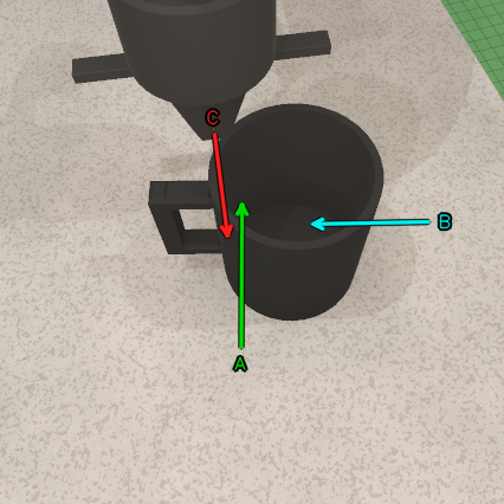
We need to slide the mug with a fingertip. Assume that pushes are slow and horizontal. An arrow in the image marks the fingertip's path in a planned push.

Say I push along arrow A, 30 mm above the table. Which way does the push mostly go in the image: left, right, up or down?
up

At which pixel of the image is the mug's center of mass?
[279, 227]

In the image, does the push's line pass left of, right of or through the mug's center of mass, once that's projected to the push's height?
Left of it

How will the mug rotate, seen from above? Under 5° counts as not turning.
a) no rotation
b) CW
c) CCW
b
